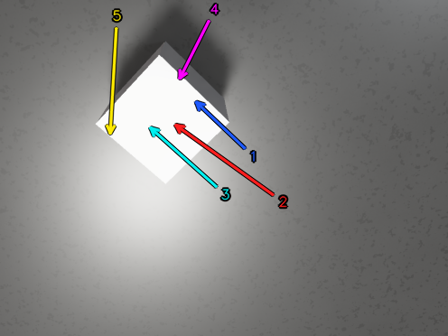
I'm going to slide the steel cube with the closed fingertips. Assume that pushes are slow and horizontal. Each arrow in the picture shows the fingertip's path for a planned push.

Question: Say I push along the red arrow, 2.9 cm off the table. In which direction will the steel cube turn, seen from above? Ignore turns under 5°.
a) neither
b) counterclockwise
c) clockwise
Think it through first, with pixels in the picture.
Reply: The push goes from [272, 194] to [176, 125].
In the picture, it goes mostly left.
The center of mass is at [165, 110]. Projected to the push's height, it's at [164, 116].
The push's line passes through the center of mass.
Pushing left, through the center of mass, slides it with almost no turn.
Answer: a
